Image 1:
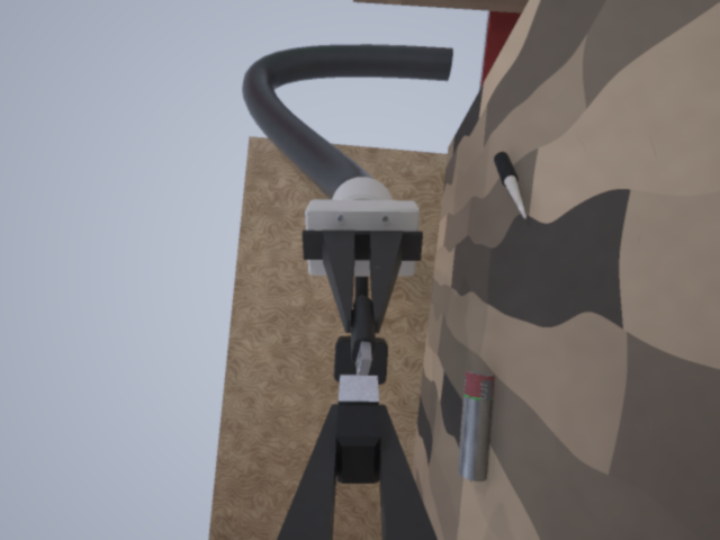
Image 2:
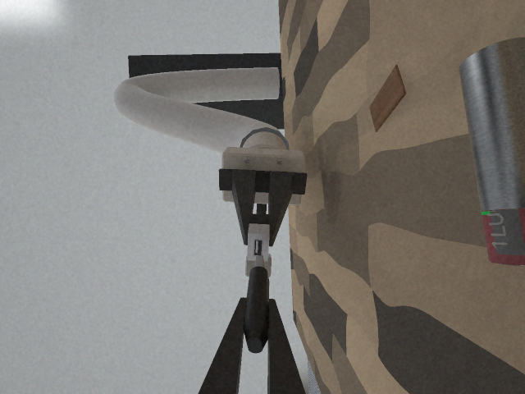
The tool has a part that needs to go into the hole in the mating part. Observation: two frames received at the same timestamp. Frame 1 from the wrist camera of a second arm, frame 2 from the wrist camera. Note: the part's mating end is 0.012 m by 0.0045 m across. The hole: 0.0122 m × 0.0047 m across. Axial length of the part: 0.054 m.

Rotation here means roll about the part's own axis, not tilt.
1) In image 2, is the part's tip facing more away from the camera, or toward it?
Away

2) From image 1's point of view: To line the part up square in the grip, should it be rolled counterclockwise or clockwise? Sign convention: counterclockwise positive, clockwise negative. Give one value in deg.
11

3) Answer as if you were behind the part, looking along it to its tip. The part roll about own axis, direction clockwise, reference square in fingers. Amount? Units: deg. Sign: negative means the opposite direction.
-11

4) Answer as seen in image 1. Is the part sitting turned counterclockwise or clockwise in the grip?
Clockwise

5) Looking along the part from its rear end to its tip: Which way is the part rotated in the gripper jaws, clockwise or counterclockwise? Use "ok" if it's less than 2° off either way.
Counterclockwise
